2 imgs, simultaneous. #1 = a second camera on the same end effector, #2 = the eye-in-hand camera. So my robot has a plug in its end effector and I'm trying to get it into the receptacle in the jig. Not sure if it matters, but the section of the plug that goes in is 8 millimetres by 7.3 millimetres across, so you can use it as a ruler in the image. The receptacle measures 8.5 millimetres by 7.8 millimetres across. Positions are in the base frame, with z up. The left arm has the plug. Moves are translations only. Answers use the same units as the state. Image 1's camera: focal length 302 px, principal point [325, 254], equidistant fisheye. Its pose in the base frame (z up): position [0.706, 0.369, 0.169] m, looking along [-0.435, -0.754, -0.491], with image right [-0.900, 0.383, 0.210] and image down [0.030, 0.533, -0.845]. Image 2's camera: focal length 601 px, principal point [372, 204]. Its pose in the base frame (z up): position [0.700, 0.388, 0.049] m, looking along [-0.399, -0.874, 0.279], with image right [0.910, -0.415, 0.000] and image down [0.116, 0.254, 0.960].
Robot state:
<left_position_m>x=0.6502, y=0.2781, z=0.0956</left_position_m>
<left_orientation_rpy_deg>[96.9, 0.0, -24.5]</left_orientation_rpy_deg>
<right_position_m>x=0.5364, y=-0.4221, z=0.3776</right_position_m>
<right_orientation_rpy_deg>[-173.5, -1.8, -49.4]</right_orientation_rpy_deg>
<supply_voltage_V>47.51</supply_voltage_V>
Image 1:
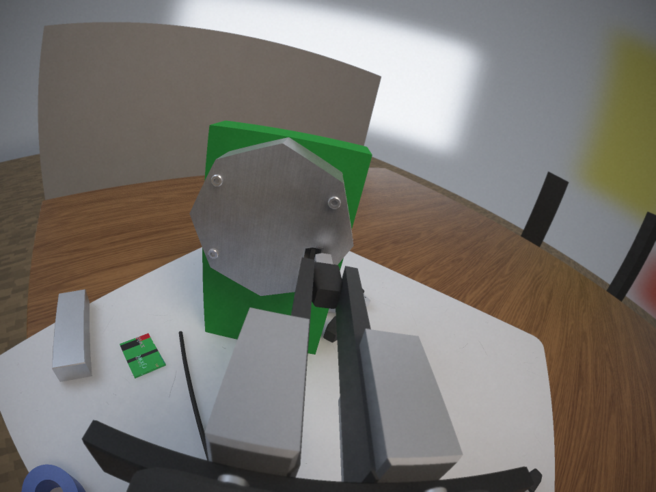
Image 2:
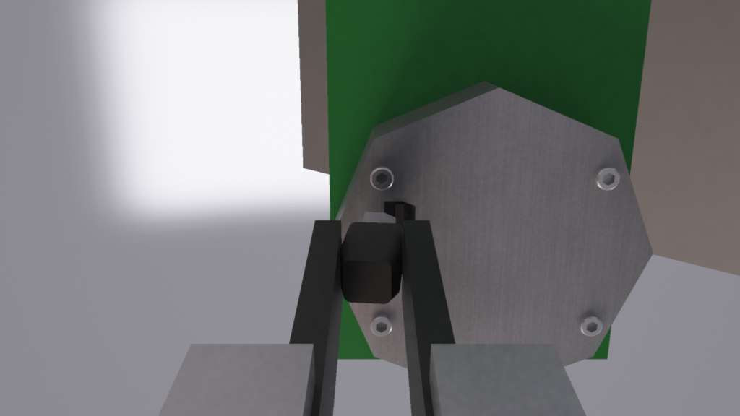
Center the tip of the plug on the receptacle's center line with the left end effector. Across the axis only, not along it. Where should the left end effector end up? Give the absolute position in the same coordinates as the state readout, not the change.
x=0.6546, y=0.2761, z=0.0946
